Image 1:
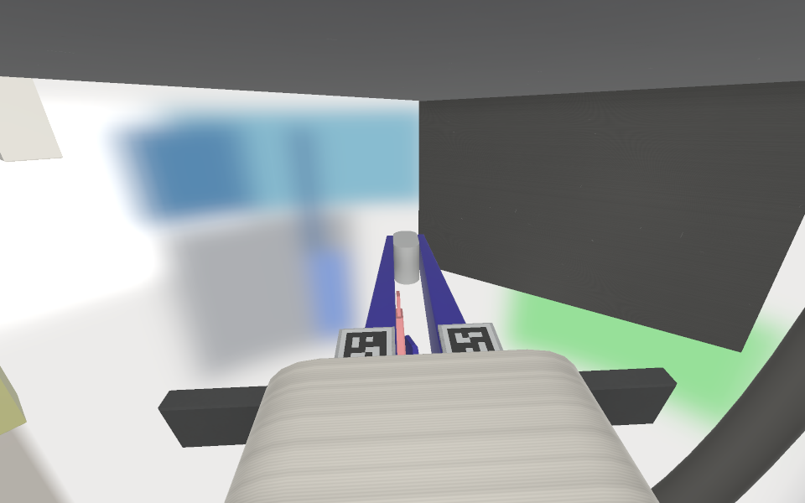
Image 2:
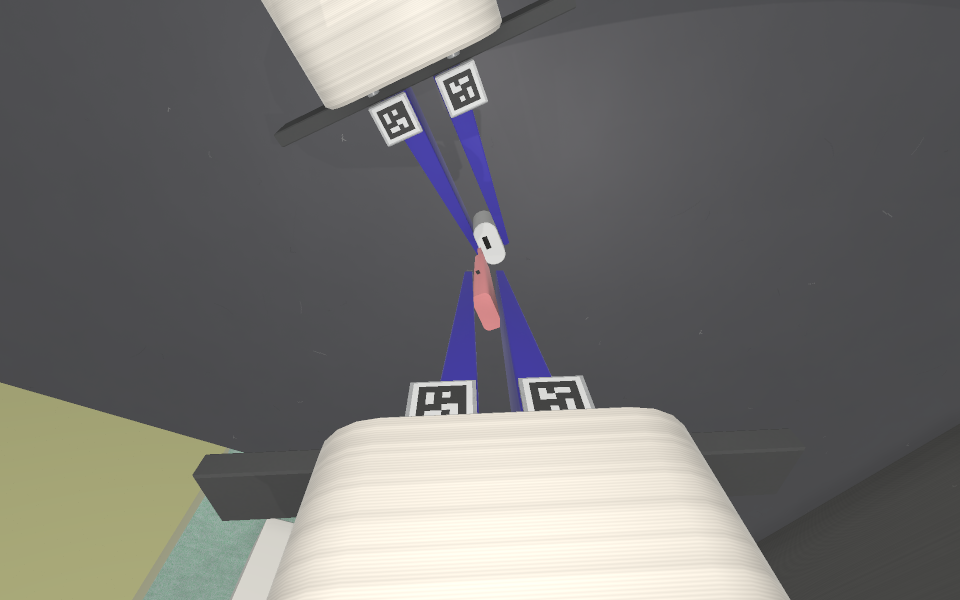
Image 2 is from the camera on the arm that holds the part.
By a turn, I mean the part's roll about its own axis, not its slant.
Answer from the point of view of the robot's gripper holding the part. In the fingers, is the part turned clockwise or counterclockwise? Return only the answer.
Counterclockwise
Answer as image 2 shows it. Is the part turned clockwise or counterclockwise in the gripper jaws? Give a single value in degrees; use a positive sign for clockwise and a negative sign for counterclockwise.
-20.1
